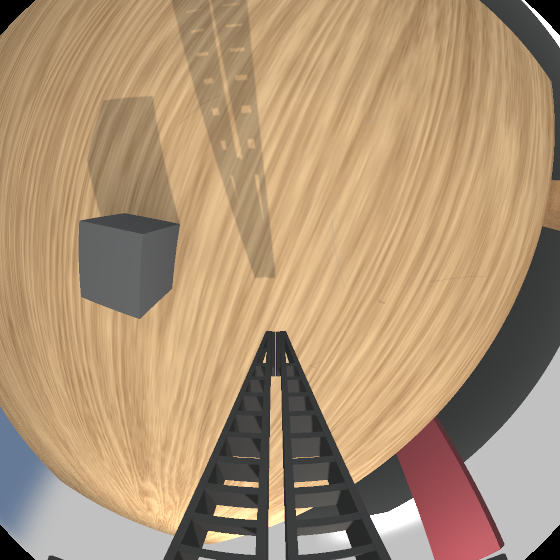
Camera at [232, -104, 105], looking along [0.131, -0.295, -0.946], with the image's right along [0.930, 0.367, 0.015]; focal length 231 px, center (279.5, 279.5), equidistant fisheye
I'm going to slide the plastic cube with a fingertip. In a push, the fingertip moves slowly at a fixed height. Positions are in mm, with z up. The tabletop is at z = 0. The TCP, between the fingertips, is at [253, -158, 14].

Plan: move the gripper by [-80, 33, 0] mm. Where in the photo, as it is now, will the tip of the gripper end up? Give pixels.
[134, 210]

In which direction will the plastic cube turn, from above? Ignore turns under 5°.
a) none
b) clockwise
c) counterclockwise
c

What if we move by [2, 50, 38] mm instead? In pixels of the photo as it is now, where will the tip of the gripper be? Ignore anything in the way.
[359, 257]
